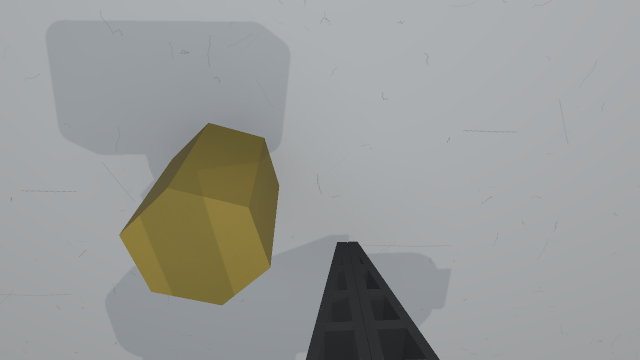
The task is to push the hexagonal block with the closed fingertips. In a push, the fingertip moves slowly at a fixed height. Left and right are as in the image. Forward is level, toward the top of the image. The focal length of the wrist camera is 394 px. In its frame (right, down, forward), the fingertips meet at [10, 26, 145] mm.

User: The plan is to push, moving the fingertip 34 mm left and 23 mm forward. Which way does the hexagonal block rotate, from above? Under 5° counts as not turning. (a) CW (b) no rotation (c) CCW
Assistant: b

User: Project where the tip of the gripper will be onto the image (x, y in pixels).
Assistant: [249, 198]

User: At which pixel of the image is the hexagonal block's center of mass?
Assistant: [214, 205]

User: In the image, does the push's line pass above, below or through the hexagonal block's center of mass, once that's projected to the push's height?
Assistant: Through it

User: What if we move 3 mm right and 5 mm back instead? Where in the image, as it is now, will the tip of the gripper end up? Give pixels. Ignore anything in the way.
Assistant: [354, 259]

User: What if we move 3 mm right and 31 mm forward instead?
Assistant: [358, 174]

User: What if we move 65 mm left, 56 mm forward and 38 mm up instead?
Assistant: [67, 158]

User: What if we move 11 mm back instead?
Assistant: [346, 272]
